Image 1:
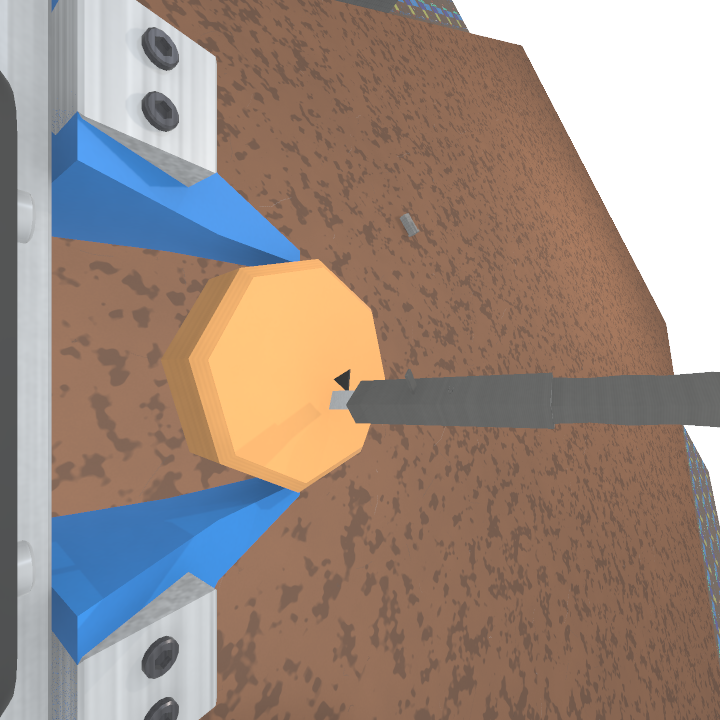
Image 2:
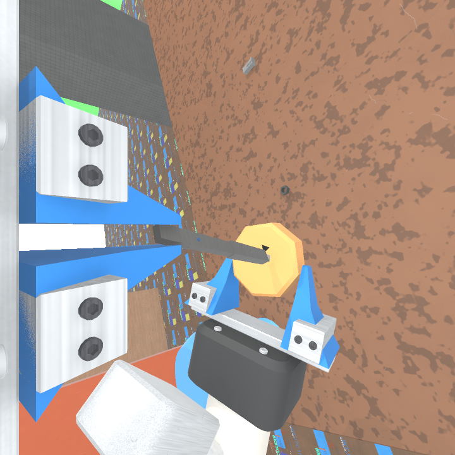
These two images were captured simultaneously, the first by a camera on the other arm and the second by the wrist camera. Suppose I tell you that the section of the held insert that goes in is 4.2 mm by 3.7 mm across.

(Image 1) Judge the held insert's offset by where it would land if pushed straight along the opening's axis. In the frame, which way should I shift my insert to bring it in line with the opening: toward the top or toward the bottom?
top
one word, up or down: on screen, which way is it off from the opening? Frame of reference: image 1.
down
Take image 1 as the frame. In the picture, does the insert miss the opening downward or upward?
It misses downward in the picture.
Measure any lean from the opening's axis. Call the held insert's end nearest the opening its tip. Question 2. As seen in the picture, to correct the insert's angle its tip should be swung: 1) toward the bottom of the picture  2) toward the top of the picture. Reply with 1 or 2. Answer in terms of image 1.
2
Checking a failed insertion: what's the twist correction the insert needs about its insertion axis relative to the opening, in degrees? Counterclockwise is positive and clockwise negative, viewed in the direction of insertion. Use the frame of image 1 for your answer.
-44°
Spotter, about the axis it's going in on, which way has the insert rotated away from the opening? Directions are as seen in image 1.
Counterclockwise
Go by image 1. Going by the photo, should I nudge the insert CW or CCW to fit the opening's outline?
Nudge it 44° CW.
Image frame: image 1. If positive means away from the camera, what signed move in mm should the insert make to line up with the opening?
+4.9 mm
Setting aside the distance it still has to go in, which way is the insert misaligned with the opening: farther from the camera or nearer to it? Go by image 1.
Nearer
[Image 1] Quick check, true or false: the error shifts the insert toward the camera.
True
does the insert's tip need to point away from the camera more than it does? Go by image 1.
yes
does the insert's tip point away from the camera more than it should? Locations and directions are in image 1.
no
